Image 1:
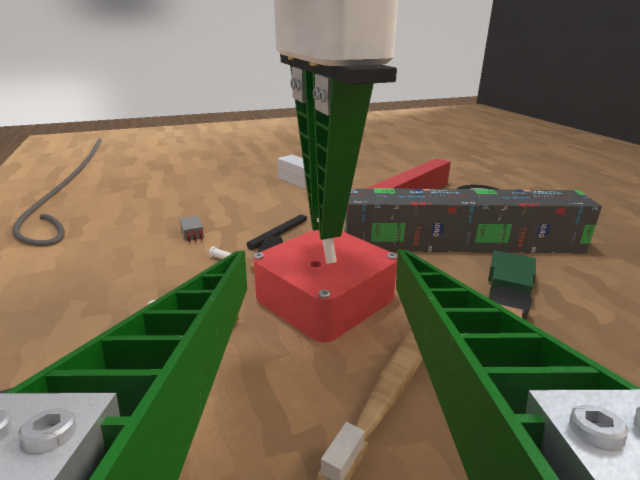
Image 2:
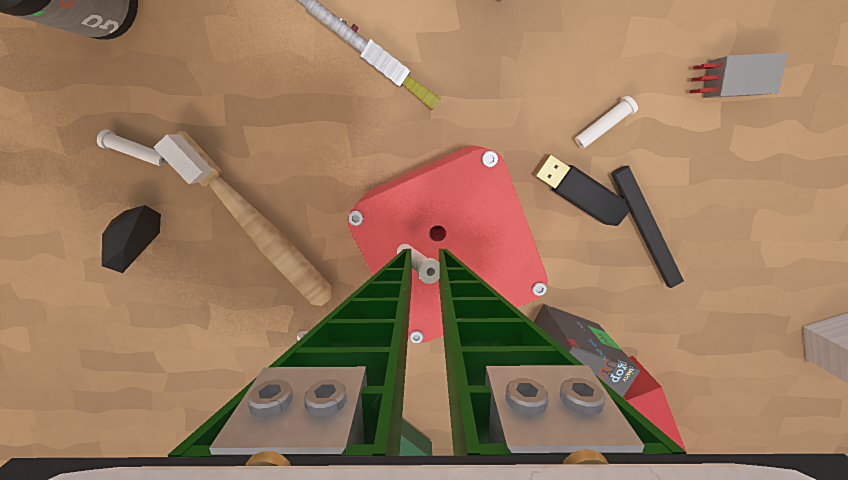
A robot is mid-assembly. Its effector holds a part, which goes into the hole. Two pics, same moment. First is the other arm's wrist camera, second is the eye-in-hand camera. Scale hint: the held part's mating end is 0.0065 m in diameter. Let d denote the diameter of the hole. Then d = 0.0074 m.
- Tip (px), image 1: (331, 262)
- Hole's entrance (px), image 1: (315, 263)
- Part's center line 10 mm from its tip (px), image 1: (328, 246)
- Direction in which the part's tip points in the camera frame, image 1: [0.17, 0.98, 0.12]
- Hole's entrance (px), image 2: (437, 233)
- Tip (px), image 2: (404, 251)
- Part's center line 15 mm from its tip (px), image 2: (417, 261)
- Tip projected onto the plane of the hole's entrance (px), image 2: (405, 245)
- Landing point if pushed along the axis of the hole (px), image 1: (331, 273)
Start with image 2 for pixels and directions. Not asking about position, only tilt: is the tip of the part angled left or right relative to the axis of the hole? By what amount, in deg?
Left, 22 degrees
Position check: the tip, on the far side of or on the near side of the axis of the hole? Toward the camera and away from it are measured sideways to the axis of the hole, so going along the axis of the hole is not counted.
Far side
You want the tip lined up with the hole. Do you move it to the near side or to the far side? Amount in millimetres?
Near side, 5.7 mm
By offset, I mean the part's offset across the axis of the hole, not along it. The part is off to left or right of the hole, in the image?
Left
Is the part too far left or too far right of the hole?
left
